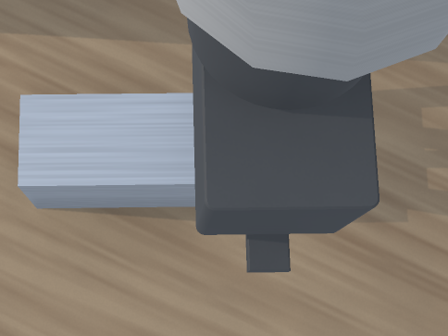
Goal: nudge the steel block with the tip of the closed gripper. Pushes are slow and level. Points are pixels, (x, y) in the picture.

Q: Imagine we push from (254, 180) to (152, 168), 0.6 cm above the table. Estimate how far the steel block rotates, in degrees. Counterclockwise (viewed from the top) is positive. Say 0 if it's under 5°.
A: 0
